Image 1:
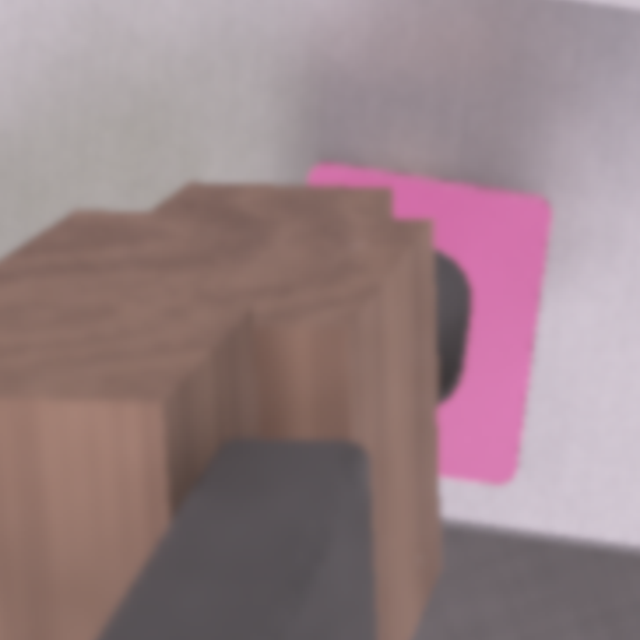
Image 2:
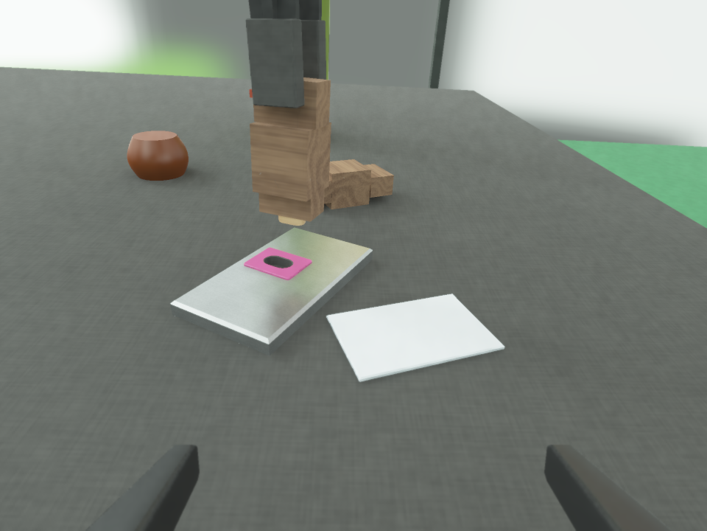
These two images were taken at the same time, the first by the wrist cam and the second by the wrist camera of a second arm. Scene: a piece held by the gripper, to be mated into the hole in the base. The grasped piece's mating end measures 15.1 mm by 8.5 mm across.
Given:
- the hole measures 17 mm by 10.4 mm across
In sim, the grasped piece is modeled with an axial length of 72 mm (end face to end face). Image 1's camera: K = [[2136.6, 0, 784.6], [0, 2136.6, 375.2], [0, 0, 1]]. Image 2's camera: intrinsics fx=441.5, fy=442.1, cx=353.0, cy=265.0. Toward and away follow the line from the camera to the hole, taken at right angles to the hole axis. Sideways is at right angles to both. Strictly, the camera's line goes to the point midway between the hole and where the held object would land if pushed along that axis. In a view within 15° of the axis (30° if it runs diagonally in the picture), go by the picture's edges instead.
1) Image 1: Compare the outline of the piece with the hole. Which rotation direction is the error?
Counterclockwise
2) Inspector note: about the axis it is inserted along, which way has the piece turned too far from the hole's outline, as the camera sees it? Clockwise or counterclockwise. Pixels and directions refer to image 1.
counterclockwise
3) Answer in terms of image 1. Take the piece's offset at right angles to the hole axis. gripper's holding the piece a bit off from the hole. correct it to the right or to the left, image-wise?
to the right
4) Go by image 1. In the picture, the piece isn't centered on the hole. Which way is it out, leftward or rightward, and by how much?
Leftward, 7.9 mm
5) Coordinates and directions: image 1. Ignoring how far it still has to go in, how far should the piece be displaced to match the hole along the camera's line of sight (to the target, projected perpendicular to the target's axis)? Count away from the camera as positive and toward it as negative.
+2.6 mm
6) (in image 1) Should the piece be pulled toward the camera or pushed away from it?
pushed
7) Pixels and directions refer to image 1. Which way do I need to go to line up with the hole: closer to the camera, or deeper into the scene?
Deeper into the scene.
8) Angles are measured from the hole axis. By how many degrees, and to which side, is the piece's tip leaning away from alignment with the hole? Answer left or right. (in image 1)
1.8 degrees, right
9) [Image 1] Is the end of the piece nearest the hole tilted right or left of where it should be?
right
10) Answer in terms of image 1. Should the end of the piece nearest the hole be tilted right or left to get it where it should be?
left
